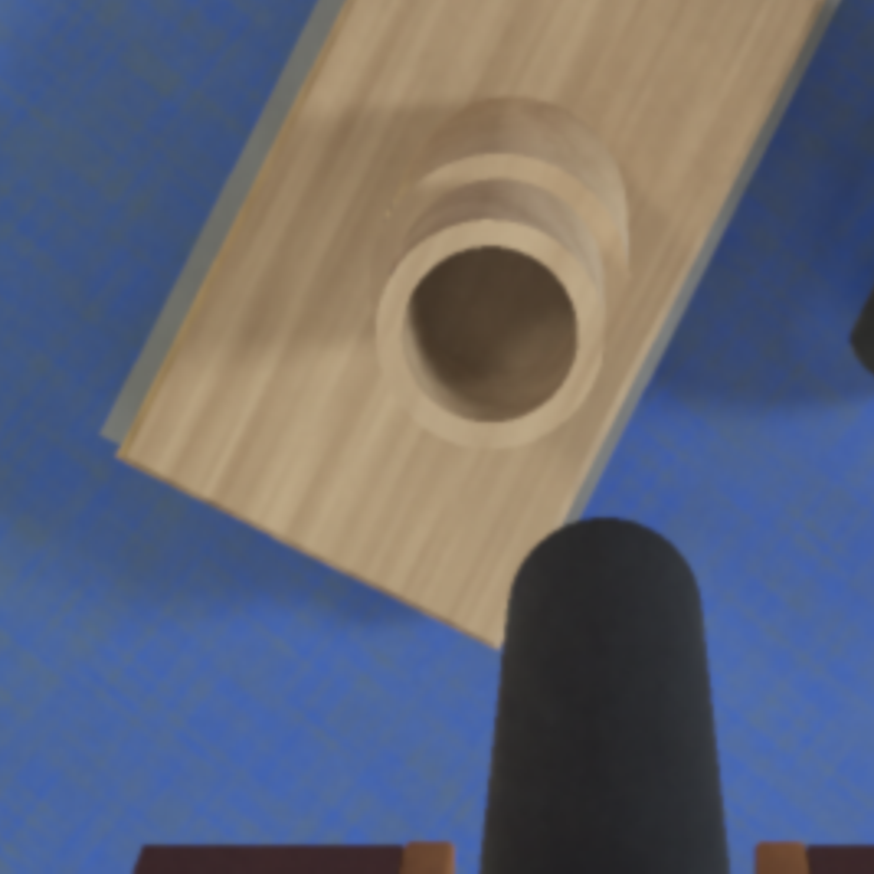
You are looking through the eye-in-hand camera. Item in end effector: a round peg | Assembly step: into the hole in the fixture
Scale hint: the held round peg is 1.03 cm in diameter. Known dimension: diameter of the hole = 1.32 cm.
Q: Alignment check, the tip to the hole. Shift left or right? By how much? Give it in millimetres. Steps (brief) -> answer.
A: Tip at [604, 604], hole at [490, 334]
Gap along the axis ≈ 43.3 mm
Pushed straight in, it lands at [605, 340]
Its miss has a component of 115.4 px right
Scale that way ≈ 13.39 px/mm
Offset = 115.4 / 13.39 = 8.6 mm
=> 8.6 mm left

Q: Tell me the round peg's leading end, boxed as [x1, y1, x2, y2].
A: [529, 530, 679, 679]

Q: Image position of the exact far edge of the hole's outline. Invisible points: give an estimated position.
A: [481, 422]

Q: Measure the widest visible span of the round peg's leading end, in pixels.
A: 150

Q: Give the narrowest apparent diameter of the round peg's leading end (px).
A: 149

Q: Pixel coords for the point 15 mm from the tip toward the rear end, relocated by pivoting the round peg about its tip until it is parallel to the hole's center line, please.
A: [604, 755]

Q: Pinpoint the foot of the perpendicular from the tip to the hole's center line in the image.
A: [442, 596]

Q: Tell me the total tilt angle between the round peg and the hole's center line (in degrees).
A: 0
